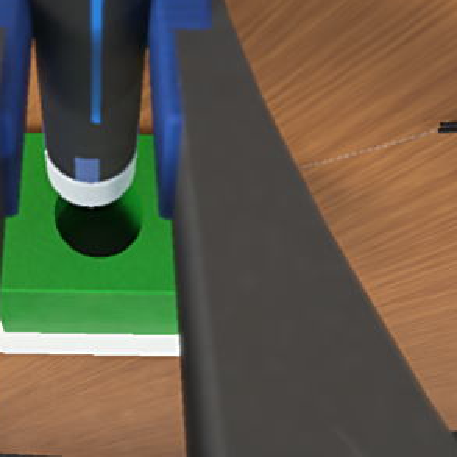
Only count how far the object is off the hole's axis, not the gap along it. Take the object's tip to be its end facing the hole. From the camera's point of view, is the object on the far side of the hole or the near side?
The far side
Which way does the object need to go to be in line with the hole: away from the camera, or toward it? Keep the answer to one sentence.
It needs to go toward the camera.
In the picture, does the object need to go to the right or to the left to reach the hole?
It needs to go to the right.
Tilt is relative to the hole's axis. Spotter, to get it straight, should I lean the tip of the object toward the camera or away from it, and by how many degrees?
Away from the camera, 2°
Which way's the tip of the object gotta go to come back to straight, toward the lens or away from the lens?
Away
